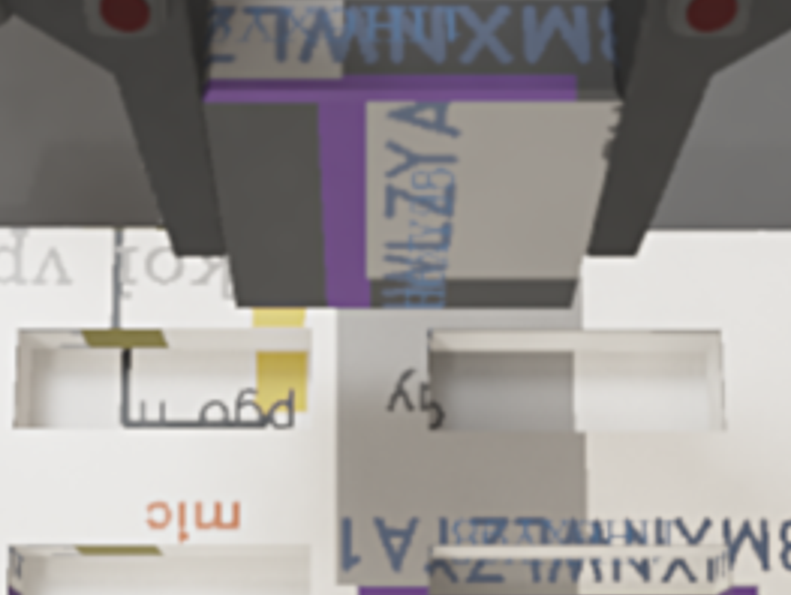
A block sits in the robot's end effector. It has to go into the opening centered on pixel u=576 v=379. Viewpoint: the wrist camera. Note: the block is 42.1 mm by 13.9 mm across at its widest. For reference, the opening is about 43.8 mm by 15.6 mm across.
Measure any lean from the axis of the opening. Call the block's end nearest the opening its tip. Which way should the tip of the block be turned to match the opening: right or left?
Left

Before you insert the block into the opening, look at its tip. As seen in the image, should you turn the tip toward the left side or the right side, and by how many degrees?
The left side, 4 degrees

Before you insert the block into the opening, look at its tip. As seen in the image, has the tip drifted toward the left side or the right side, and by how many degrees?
The right side, 4 degrees

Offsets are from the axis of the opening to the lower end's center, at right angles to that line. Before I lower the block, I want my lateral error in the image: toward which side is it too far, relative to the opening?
The left.

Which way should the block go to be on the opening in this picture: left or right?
right

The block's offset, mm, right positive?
-27.1 mm

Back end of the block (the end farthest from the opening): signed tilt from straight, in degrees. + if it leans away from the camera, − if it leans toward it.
13°
